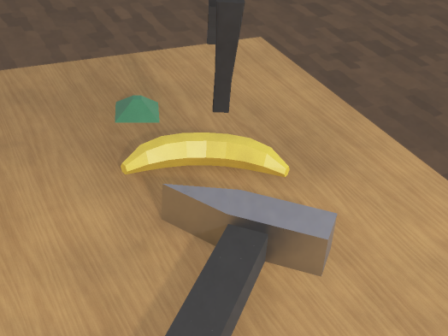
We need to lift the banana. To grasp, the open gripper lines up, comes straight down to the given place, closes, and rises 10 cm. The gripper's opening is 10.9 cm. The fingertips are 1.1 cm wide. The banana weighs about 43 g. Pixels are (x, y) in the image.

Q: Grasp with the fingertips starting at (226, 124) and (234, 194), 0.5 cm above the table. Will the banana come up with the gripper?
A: Yes.
